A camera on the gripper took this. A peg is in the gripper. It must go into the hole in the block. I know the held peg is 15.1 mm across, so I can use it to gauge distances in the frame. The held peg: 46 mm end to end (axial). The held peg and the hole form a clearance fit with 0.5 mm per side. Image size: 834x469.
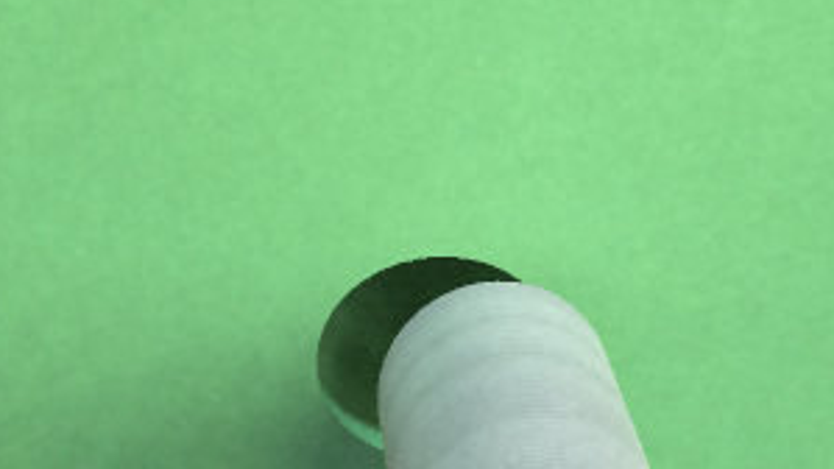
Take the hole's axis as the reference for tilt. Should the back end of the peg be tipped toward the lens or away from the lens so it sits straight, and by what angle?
Away from the lens, 10°
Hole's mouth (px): (438, 359)
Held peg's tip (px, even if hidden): (492, 386)
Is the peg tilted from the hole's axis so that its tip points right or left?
Left
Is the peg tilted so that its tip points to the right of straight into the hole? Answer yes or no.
no
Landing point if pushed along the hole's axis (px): (489, 359)
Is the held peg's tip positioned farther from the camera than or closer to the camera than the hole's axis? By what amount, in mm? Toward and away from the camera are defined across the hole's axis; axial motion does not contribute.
0.4 mm farther
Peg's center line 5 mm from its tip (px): (503, 426)
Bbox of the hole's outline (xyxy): [317, 257, 559, 458]
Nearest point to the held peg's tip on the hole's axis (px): (440, 387)
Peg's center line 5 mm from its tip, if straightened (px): (499, 440)
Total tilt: 11 degrees
